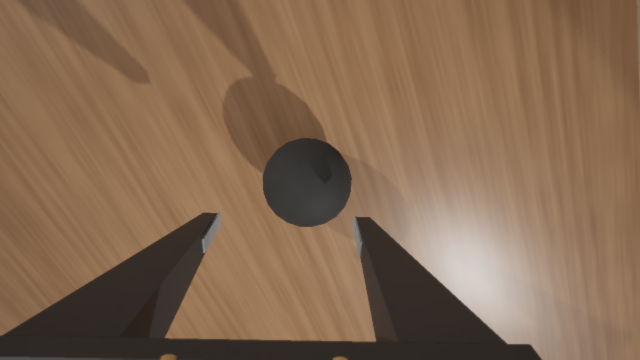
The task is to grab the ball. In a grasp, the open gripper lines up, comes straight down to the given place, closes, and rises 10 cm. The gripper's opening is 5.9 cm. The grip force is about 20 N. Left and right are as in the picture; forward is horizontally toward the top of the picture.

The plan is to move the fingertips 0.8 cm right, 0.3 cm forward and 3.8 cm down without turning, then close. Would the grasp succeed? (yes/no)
yes

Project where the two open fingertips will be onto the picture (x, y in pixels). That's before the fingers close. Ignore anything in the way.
[252, 181] and [359, 184]

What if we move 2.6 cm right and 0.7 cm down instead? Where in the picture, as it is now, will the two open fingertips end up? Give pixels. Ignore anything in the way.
[281, 211] and [406, 214]

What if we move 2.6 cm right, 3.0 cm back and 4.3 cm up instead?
[270, 349] and [435, 352]
